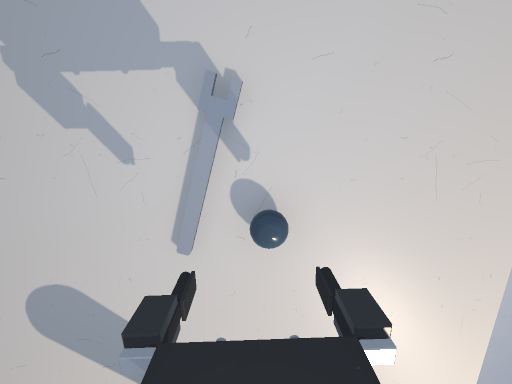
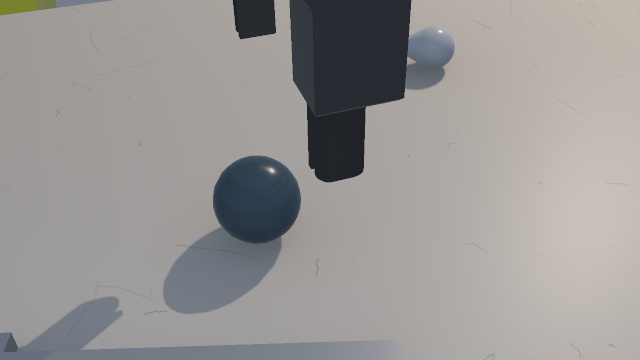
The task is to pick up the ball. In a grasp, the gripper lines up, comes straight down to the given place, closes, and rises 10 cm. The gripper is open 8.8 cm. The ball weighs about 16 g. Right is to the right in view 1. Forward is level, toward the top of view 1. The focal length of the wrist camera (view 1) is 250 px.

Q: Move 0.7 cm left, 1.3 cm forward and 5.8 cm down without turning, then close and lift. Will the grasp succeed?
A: Yes.

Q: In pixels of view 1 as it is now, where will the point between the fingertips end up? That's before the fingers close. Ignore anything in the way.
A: (247, 229)

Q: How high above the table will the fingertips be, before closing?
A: 1.9 cm
